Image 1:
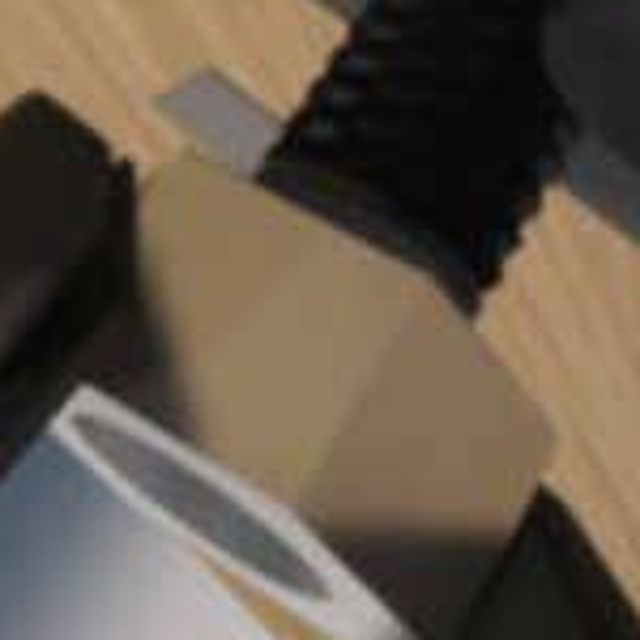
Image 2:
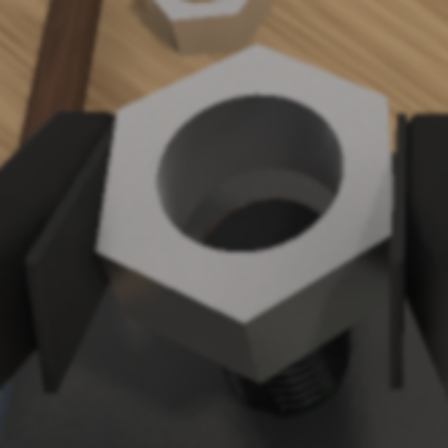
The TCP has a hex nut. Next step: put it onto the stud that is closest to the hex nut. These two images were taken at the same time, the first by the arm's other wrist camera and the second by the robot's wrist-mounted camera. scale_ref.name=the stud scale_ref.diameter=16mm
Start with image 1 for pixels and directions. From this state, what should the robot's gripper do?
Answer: It's lined up and straight, so slide it straight on.
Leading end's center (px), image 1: (325, 304)
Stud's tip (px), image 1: (357, 255)
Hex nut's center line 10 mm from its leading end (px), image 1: (233, 451)
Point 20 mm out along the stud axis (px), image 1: (171, 556)
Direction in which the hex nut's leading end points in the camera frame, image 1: [0.56, -0.73, 0.39]
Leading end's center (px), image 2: (265, 240)
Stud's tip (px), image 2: (268, 259)
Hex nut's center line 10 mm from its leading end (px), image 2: (255, 189)
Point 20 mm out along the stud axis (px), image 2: (246, 154)
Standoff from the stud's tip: 3.5 mm
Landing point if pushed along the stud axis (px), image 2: (268, 256)
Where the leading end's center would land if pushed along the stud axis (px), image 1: (355, 255)
